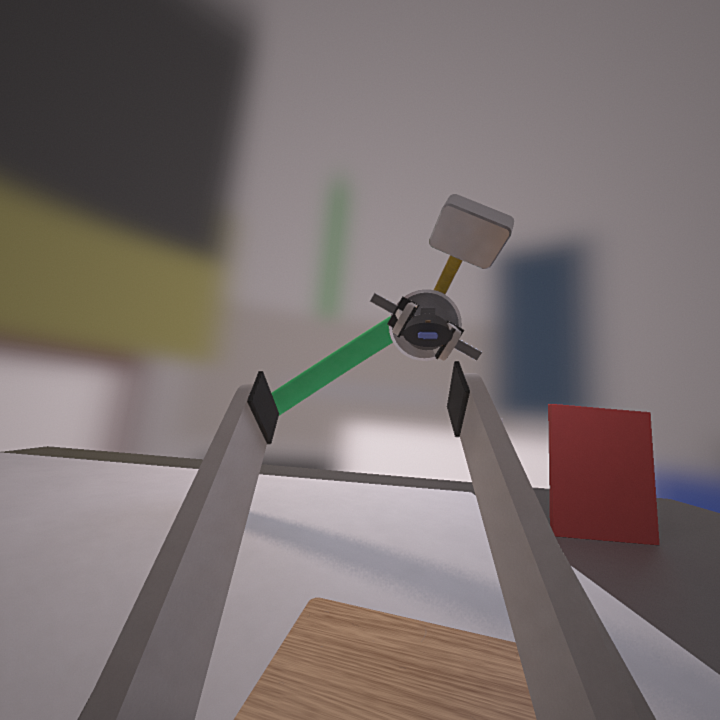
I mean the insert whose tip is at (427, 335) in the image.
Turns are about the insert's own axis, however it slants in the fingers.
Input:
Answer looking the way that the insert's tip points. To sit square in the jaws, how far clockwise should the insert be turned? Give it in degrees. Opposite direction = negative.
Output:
-27.3
